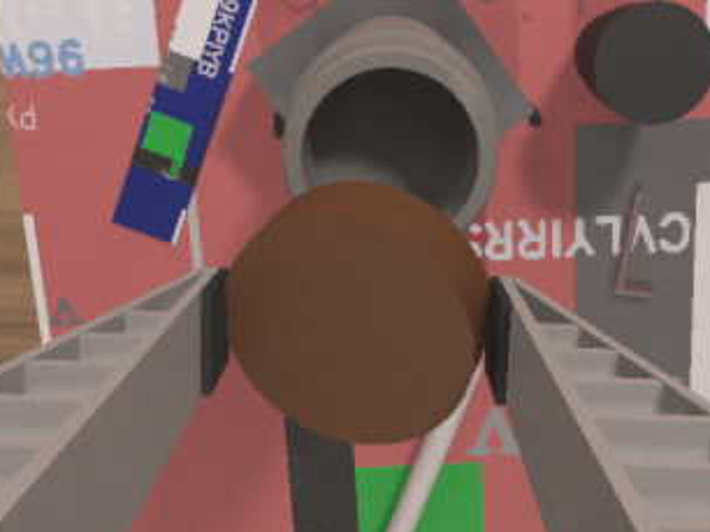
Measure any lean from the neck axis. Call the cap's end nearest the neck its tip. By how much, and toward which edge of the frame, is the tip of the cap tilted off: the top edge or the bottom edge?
12° toward the top edge

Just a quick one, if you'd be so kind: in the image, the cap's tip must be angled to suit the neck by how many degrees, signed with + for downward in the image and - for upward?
+12°

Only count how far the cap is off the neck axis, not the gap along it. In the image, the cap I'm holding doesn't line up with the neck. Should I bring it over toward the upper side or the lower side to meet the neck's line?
upper

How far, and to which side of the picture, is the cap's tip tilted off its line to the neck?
17° to the right

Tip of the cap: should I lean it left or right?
Left.

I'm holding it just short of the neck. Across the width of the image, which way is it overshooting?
To the left.

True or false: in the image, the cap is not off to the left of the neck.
False

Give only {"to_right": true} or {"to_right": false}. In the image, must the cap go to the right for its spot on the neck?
{"to_right": true}
